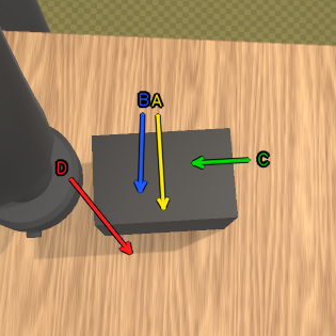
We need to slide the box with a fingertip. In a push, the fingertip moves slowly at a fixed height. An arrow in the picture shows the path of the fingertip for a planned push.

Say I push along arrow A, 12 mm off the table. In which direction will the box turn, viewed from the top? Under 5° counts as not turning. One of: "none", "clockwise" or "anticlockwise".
none
